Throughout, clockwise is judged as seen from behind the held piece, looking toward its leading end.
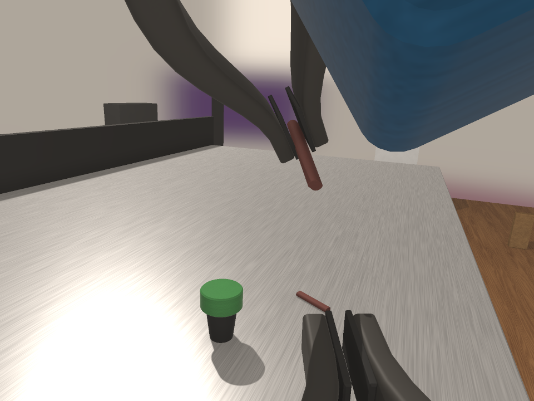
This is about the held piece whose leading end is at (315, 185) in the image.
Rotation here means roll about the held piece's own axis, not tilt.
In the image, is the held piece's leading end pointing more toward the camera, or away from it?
toward

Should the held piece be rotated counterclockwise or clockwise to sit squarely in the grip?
counterclockwise

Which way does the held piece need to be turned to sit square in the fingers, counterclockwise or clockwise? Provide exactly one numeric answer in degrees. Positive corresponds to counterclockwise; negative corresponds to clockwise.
20
